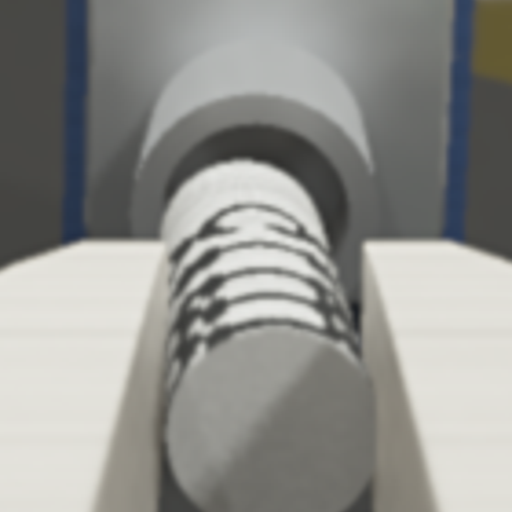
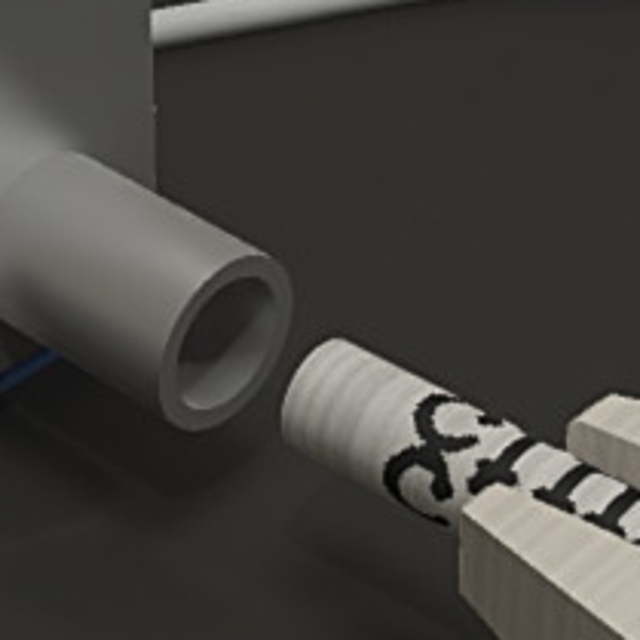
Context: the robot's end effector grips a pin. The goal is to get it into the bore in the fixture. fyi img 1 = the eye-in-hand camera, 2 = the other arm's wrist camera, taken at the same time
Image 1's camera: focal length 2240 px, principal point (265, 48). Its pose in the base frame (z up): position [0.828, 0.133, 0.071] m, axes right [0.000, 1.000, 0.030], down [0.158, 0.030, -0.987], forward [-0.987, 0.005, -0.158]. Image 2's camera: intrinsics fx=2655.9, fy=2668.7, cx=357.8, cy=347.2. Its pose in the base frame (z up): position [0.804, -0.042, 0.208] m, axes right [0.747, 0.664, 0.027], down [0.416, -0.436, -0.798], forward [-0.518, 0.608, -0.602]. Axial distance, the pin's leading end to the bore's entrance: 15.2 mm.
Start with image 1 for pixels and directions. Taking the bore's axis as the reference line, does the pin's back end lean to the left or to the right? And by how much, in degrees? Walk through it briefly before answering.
Leading end at (241, 241)
30 mm back along its center line: (259, 348)
If it were straight, that would be at (236, 347)
The difference has a component of 23.4 px to the right
At about 14.61 px/mm, that's 23.4 / 14.61 = 1.6 mm
Its back end leans asin(1.6 / 30) = 3° that way, so its leading end points to the left
=> Right, 3 degrees

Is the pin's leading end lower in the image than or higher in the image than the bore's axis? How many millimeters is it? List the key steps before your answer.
Leading end at (241, 241), bore at (255, 216)
Gap along the axis ≈ 15.2 mm
Pushed straight in, it lands at (242, 199)
Its miss has a component of 16.6 px toward the top of the picture
Scale that way ≈ 11.04 px/mm
Offset = 16.6 / 11.04 = 1.5 mm
=> Higher, 1.5 mm

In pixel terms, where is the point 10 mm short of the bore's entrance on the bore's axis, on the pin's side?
(254, 243)

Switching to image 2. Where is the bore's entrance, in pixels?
(227, 343)

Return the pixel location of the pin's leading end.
(318, 394)

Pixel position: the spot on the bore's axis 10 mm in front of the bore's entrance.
(291, 380)

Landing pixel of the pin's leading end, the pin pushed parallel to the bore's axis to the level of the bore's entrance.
(220, 337)

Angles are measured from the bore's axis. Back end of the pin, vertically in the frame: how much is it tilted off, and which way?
2°, up
